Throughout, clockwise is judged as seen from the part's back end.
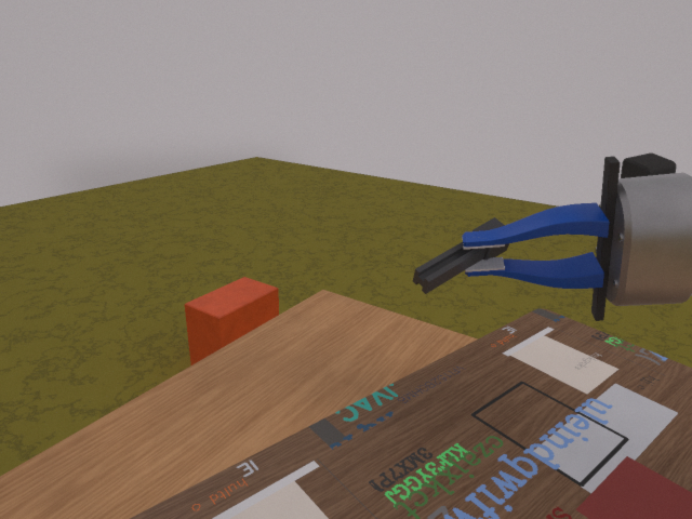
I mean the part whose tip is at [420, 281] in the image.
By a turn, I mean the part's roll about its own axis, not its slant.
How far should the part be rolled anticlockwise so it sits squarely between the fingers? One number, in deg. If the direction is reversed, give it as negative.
-23
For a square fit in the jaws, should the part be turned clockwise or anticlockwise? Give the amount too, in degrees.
23 degrees clockwise
